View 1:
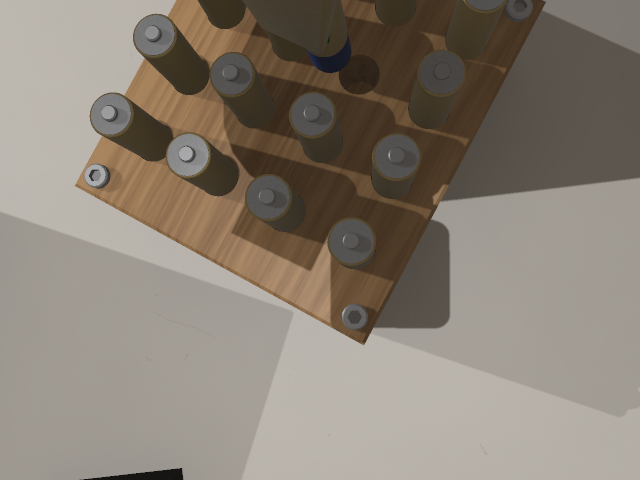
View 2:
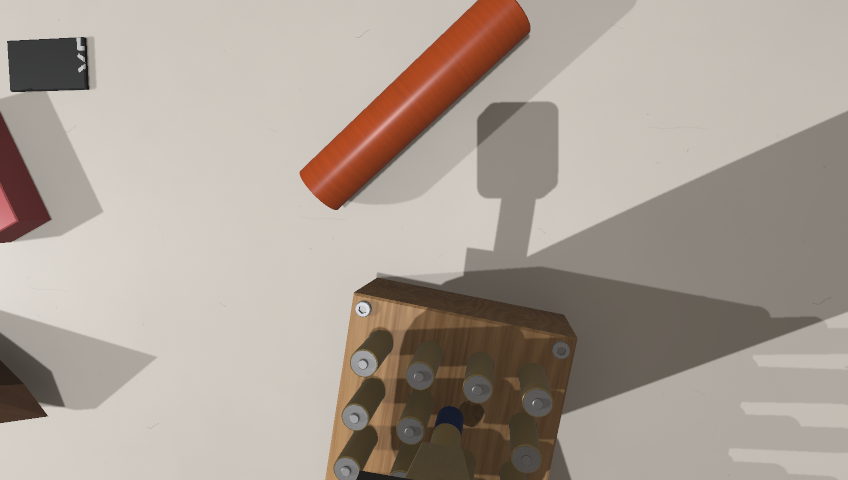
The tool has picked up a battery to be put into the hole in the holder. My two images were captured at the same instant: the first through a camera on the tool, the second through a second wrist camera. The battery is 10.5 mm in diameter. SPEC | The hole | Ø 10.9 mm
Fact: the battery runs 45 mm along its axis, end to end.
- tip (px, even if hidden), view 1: (330, 52)
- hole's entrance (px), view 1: (359, 74)
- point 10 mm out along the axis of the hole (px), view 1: (358, 59)
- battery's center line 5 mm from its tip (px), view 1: (328, 45)
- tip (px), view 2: (450, 418)
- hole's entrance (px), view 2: (471, 413)
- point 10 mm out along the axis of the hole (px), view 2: (469, 425)
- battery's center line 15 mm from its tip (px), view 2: (445, 440)
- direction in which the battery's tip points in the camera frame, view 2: [0.17, -0.17, 0.97]
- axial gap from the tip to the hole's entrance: 6.8 mm
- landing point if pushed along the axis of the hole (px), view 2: (452, 410)
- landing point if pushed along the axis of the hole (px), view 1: (332, 63)

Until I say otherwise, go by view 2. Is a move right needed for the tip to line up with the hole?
yes

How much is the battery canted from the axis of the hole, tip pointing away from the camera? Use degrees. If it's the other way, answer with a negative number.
-5.1
